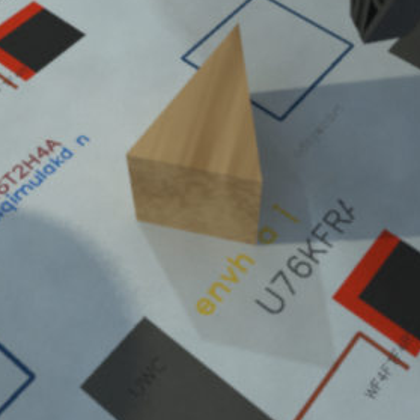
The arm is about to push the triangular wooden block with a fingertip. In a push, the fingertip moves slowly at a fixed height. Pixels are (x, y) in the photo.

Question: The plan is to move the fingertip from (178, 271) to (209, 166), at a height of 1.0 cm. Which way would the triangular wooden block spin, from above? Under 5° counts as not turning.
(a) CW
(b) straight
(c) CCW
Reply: b
